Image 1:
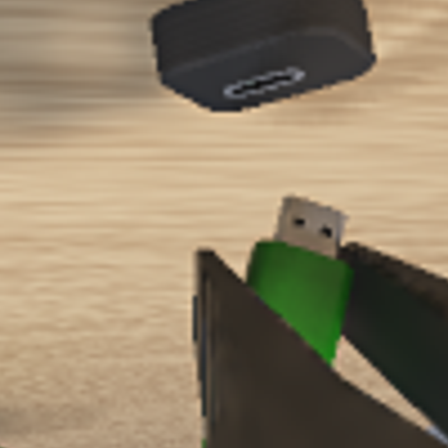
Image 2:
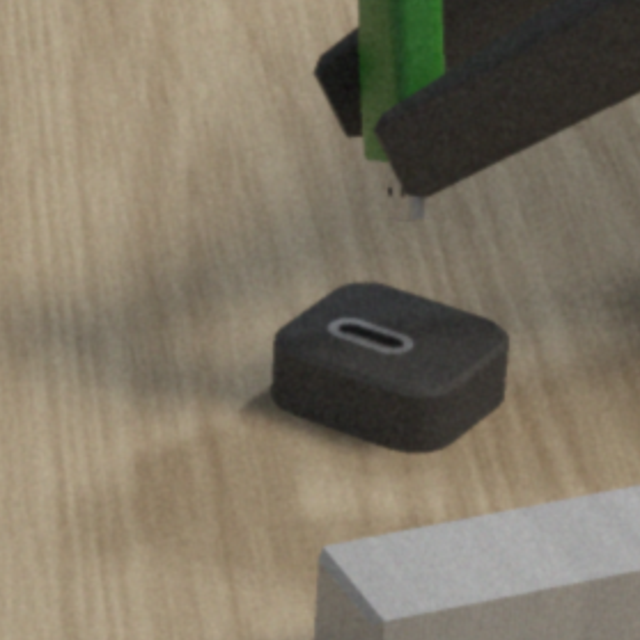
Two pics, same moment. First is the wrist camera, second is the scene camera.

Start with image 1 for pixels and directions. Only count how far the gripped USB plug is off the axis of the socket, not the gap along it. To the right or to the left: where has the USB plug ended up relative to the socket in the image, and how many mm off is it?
To the right, 4 mm
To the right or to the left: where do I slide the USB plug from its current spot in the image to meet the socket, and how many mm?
To the left, 4 mm
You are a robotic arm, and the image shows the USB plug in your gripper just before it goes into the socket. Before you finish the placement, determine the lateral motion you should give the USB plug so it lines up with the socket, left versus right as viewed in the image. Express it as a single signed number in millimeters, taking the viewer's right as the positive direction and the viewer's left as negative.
-4 mm
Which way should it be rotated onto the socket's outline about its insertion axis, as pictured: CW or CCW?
CCW
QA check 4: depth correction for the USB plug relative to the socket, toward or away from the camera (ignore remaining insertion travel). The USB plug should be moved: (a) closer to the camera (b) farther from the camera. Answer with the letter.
b
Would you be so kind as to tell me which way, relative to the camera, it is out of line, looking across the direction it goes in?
Toward the camera
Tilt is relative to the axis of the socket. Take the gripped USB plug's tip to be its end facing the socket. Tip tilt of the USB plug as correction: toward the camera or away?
As correction, the tip should be tilted 11° toward the camera.
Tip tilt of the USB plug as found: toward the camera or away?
As found, the tip is tilted 11° away from the camera.
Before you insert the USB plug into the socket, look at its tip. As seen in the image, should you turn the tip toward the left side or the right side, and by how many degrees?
The left side, 21 degrees
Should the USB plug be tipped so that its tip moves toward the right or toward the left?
Its tip should move toward the left.
